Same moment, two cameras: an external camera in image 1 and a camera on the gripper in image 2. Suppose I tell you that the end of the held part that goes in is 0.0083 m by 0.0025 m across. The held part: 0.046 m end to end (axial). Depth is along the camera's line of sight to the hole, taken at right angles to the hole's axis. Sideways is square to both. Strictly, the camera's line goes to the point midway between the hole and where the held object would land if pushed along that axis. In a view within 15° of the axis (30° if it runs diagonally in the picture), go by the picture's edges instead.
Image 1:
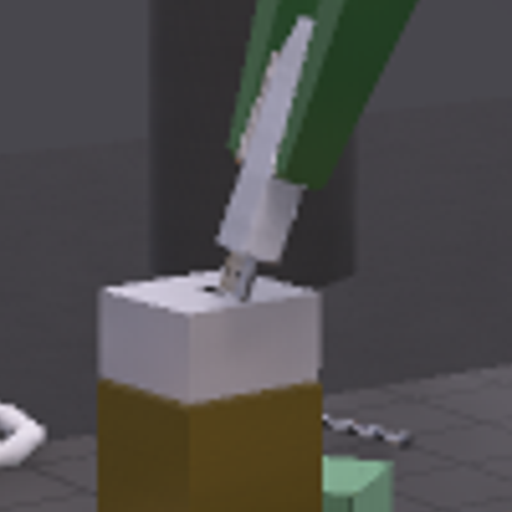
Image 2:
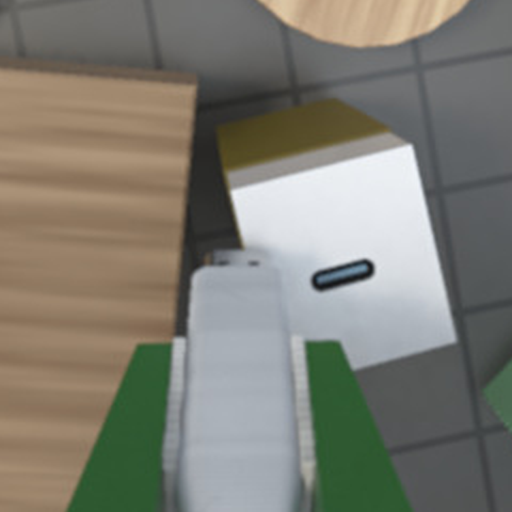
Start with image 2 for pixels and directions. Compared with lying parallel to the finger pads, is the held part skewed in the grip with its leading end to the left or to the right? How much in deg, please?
0.0 deg

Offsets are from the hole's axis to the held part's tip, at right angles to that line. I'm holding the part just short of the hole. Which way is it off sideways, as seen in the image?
Left.

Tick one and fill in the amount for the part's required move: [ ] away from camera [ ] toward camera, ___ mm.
Away from camera, 7.8 mm

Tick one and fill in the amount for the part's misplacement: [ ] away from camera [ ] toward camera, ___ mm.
Toward camera, 7.8 mm

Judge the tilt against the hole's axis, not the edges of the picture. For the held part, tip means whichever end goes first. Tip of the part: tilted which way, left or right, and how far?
9.1° to the right

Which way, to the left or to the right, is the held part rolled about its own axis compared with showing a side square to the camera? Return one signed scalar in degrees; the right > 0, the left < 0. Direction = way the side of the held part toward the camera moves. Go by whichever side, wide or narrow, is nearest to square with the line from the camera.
0.0

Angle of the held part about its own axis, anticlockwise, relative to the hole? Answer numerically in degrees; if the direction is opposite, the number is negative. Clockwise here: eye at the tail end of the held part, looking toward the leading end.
-13.1

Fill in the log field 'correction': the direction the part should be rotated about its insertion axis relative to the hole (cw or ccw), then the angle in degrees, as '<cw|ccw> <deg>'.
ccw 13.1

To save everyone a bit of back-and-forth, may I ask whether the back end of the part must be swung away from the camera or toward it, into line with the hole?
Toward
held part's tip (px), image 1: (232, 295)
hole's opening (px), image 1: (215, 290)
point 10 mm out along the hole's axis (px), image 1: (215, 230)
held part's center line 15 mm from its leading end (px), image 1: (262, 206)
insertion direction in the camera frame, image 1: [0.00, 0.97, 0.25]
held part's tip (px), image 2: (239, 257)
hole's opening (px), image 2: (343, 275)
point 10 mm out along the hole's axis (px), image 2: (355, 296)
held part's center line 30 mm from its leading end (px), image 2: (239, 428)
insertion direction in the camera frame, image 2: [-0.10, -0.04, 0.99]
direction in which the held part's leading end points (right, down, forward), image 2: [-0.06, -0.38, 0.92]
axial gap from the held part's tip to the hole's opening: 2.2 mm
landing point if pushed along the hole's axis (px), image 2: (238, 253)
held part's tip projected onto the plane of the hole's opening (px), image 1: (232, 308)

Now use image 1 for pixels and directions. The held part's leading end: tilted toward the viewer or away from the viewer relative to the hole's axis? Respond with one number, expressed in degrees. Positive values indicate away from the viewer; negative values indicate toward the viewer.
-6.1

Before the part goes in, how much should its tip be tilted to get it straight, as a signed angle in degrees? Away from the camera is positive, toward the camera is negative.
+6.1°

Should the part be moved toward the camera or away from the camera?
away from the camera

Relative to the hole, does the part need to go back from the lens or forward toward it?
Back from the lens, 13.7 mm.
